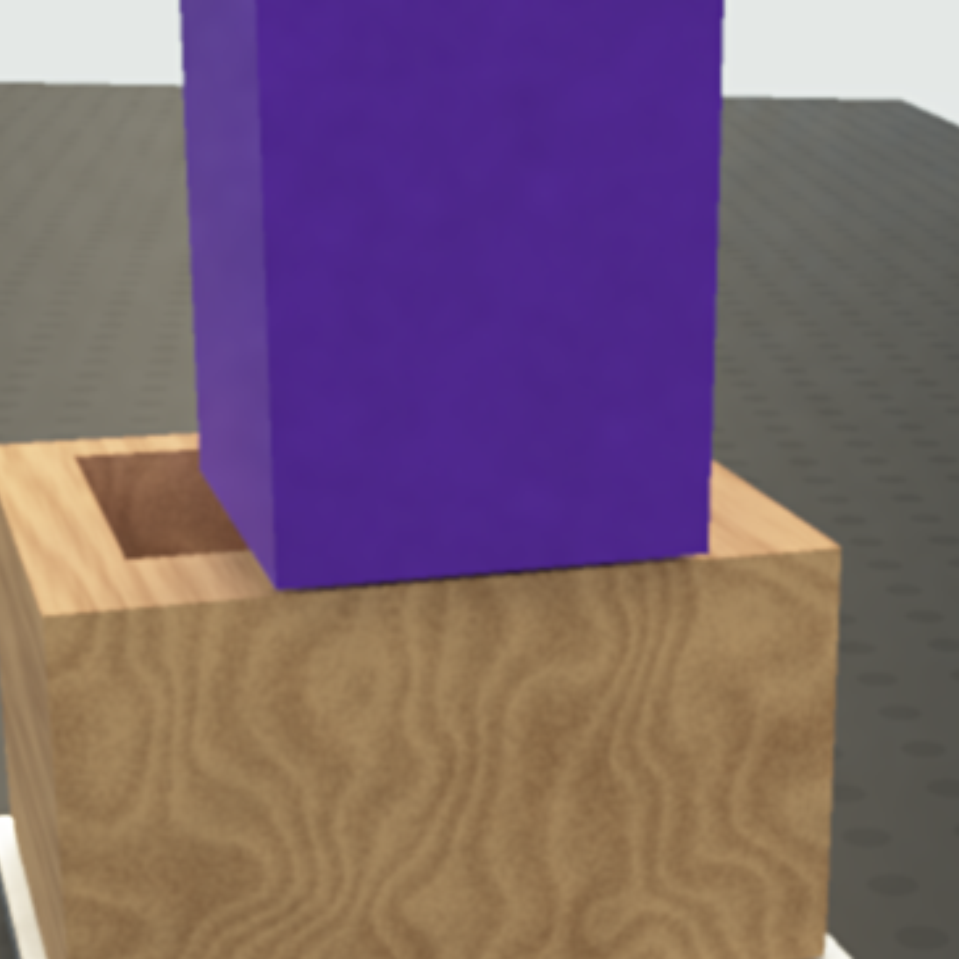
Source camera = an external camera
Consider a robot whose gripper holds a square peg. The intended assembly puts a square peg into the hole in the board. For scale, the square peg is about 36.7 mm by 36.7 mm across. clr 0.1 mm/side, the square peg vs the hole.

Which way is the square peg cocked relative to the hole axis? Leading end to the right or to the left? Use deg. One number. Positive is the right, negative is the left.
0
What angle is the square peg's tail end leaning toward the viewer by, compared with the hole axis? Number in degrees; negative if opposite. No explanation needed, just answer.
+1
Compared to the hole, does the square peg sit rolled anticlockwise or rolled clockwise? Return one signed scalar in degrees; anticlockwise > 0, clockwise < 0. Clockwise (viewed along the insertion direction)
0
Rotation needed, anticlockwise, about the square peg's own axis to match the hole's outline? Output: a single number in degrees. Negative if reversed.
0
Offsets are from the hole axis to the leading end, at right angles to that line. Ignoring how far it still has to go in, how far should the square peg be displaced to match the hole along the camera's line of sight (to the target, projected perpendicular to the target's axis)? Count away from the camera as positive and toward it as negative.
+14 mm
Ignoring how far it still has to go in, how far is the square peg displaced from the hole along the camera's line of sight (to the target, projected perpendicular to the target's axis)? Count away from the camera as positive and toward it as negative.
-14 mm
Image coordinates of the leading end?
x=444, y=510
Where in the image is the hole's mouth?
x=302, y=490
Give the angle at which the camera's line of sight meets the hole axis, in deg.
75
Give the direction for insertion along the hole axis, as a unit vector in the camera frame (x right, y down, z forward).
[-0.04, 0.95, 0.31]
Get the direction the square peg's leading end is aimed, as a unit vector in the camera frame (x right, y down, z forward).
[-0.05, 0.94, 0.33]
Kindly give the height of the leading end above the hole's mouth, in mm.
2
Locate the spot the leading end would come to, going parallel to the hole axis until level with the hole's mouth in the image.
x=444, y=527
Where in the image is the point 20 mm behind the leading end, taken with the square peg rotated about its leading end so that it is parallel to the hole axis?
x=440, y=287
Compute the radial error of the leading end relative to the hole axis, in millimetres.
19
